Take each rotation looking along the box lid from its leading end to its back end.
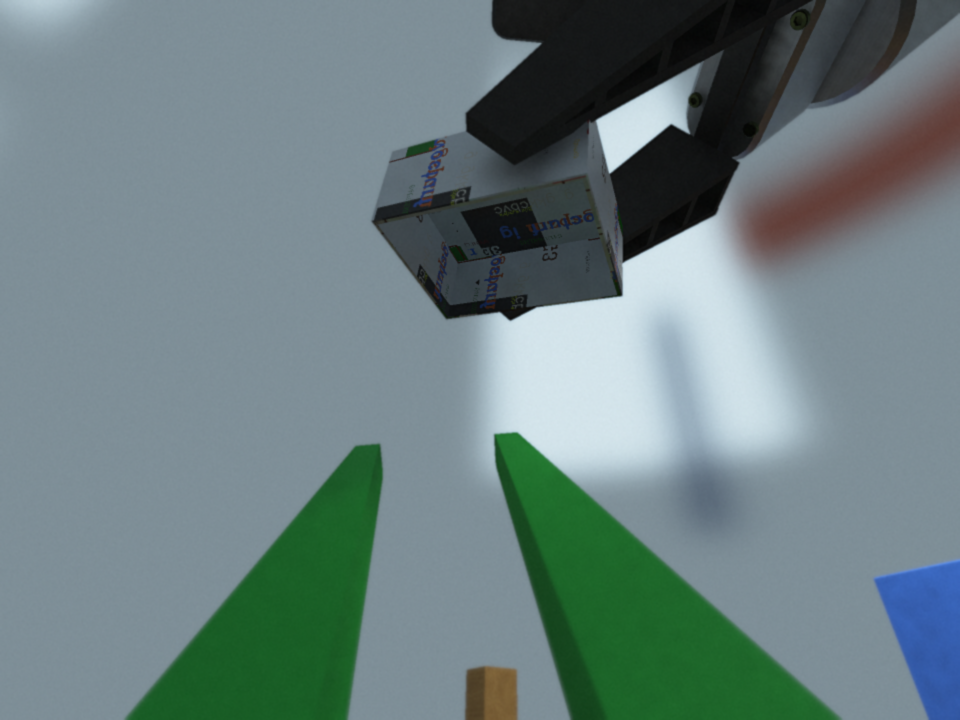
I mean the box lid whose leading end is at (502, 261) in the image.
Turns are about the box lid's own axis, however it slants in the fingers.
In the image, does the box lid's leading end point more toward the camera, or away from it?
toward
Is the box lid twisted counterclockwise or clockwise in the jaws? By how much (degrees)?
counterclockwise, 20°
